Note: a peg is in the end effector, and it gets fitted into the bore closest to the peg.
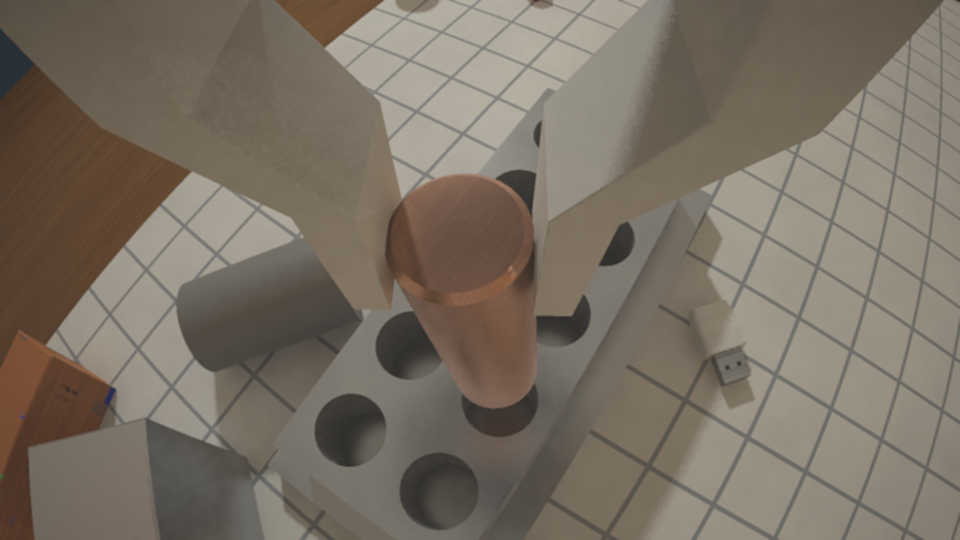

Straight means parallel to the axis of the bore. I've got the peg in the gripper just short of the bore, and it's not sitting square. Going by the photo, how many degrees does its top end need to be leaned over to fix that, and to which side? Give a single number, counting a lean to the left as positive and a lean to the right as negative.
-2.5°
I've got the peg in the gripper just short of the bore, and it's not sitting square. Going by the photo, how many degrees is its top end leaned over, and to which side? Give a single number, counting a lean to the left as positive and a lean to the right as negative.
2.5°
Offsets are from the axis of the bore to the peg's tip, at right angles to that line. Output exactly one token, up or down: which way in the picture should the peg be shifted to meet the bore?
down
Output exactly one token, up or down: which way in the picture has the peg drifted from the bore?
up
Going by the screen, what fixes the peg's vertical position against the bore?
Bring it lower
